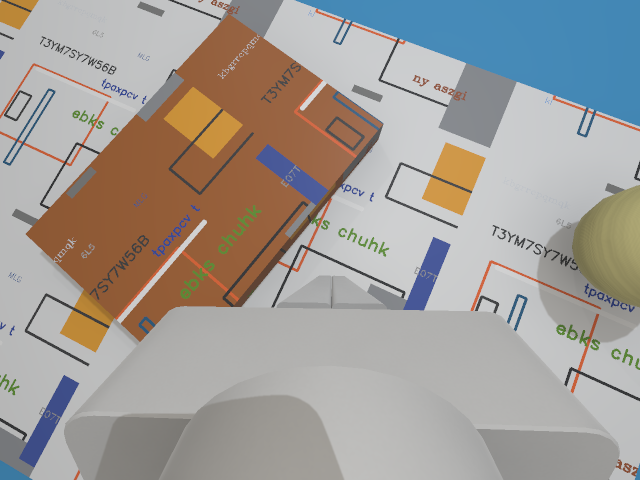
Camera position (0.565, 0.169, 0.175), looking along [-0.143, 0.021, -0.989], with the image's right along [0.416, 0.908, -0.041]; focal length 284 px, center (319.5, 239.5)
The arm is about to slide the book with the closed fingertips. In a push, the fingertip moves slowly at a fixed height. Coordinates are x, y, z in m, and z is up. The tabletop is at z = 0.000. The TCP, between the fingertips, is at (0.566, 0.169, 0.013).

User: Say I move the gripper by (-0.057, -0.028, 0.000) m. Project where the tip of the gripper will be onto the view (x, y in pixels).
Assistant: (247, 212)

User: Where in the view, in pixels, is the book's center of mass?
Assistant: (211, 184)

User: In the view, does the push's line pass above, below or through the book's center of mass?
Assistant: Through it

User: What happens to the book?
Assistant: It slides along with almost no turn.

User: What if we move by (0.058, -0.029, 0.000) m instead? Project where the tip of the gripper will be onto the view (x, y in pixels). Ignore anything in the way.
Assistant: (328, 404)

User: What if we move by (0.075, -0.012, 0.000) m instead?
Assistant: (371, 421)
